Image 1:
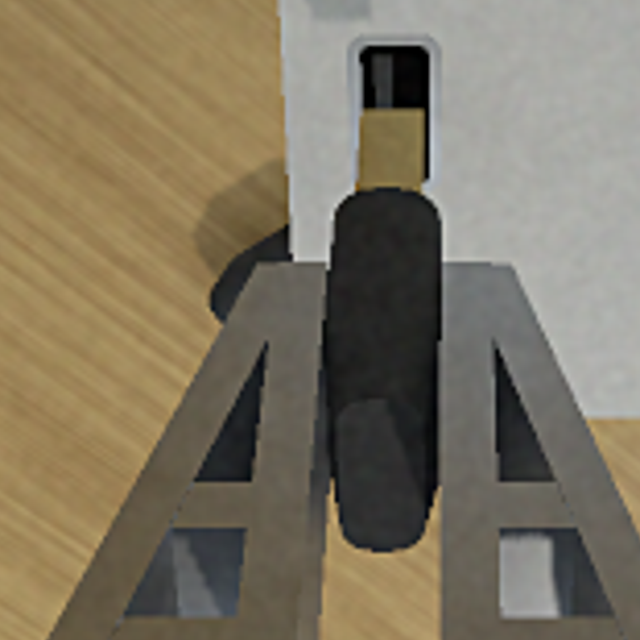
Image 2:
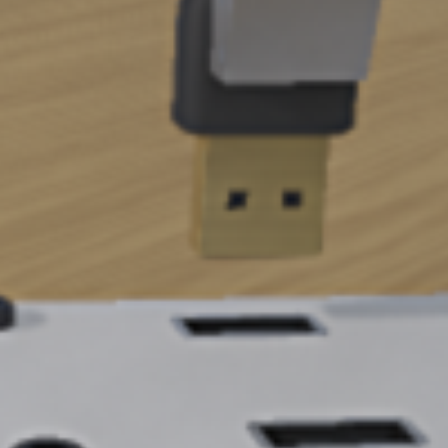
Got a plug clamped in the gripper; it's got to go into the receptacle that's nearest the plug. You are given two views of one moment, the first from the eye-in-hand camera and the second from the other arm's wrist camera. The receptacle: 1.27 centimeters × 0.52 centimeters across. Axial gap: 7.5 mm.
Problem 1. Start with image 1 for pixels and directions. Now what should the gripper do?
It's lined up and straight, so push it straight in.
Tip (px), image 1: [393, 175]
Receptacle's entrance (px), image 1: [395, 115]
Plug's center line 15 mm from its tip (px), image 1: [387, 315]
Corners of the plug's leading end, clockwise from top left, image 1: [360, 107], [423, 107], [424, 240], [364, 240]
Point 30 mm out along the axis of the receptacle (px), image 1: [384, 397]
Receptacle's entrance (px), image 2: [249, 325]
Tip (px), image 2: [254, 251]
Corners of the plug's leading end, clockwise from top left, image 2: [187, 245], [308, 243], [322, 257], [199, 259]
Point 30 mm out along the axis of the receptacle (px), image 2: [267, 18]
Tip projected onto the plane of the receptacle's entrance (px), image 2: [250, 325]
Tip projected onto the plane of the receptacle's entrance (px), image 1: [395, 114]
